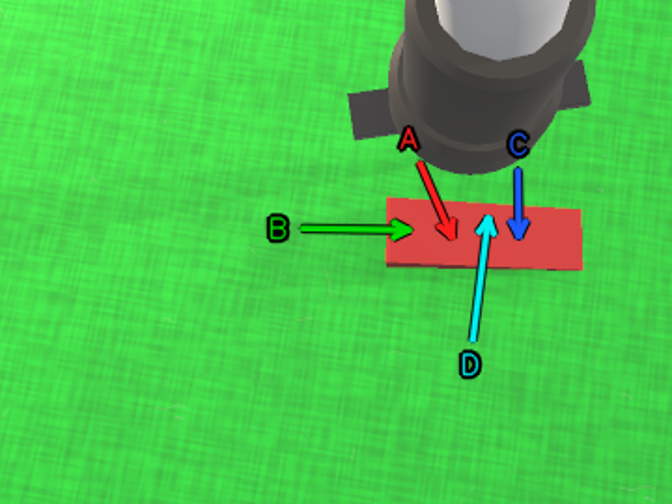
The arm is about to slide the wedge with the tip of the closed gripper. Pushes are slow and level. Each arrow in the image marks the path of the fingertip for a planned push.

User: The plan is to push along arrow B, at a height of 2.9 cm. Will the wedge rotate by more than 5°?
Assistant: No
